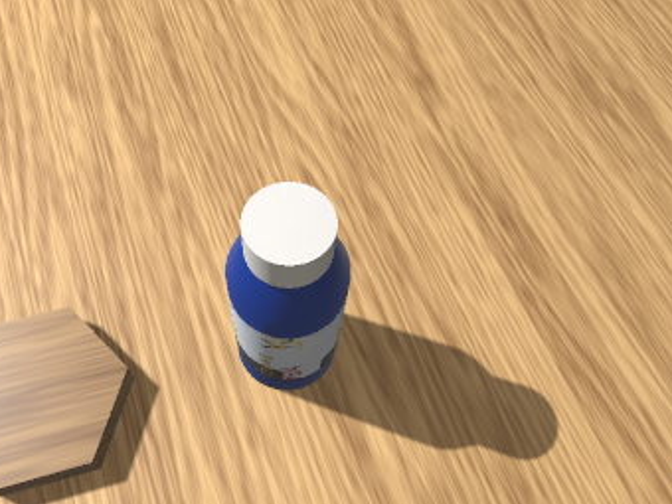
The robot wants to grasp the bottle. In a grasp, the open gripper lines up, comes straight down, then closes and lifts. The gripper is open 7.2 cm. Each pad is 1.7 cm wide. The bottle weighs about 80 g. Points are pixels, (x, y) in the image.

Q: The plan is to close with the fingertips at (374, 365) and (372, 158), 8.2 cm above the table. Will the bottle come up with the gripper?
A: No
